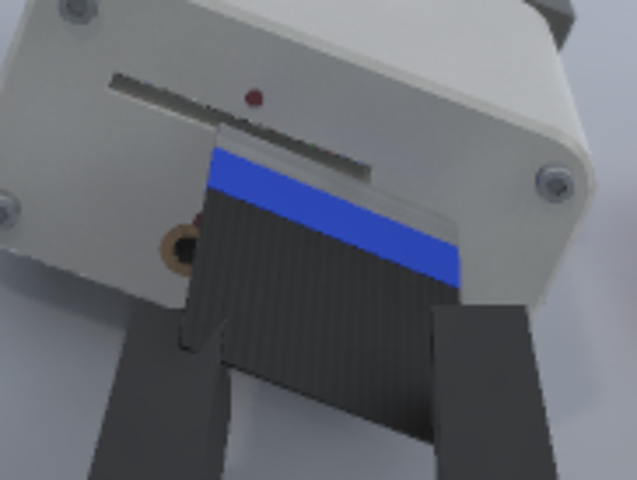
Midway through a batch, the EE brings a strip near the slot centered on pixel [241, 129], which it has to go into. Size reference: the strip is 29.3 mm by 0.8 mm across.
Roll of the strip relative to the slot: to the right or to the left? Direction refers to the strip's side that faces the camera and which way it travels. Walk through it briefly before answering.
Across its leading end, its midline runs from (222, 126) to (451, 221)
Matched to the slot, that would run from (218, 134) to (456, 214)
So it's rolled about 5° to the right
So: right
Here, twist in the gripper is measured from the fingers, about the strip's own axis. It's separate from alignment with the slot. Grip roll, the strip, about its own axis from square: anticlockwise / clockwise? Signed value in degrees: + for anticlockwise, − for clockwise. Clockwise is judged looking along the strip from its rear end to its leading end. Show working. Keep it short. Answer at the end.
Across its leading end, its midline runs from (222, 126) to (451, 221)
Square in the fingers, that would run from (211, 174) to (467, 175)
So it's rolled about 28° clockwise
So: -28
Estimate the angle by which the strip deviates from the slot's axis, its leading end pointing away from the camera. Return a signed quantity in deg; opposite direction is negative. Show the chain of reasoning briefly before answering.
Leading end at (339, 174)
30 mm back along its center line: (326, 401)
If it were straight, that would be at (333, 350)
The difference has a component of 55.5 px further from the camera
At about 9.65 px/mm, that's 55.5 / 9.65 = 5.8 mm
Its rear end leans asin(5.8 / 30) = 11° that way, so its leading end points nearer to the camera
So: -11
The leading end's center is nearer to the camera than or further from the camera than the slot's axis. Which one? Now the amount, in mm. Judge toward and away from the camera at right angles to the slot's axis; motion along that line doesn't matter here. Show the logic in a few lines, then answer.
Leading end at (339, 174), slot at (241, 129)
Gap along the axis ≈ 1.2 mm
Pushed straight in, it lands at (339, 169)
Its miss has a component of 30.1 px further from the camera
Scale that way ≈ 8.16 px/mm
Offset = 30.1 / 8.16 = 3.7 mm
So: further, 3.7 mm
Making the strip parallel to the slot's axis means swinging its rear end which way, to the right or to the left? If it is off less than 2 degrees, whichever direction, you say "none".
none
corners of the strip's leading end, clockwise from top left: (224, 123), (453, 219), (450, 224), (221, 128)
